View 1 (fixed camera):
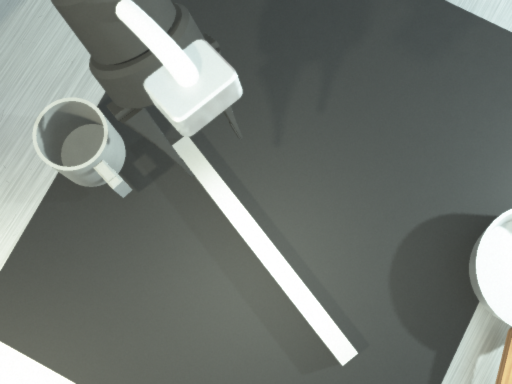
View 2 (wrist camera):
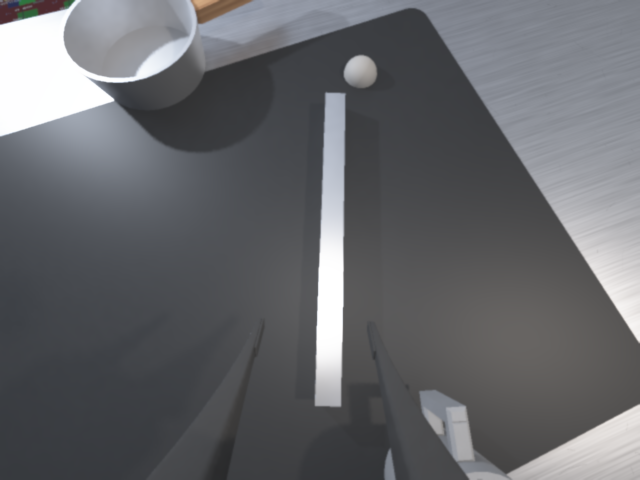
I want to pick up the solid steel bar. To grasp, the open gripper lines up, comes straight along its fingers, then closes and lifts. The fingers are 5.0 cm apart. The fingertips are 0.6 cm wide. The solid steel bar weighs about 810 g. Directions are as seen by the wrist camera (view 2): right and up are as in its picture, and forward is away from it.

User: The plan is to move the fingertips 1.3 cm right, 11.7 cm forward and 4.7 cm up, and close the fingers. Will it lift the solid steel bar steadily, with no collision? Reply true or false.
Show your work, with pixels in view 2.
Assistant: Open fingertips: (303, 232) and (361, 233)
Their height above the table: 1.4 cm
Way in: clear.
The fingers overlap it by 1.1 cm from their tips.
Width at the pads: 1.8 cm
Once gripped, the pads press on it head-on.
Weight: about 810 g
Center of mass: (331, 231)
The pads can hold that.
Answer: true
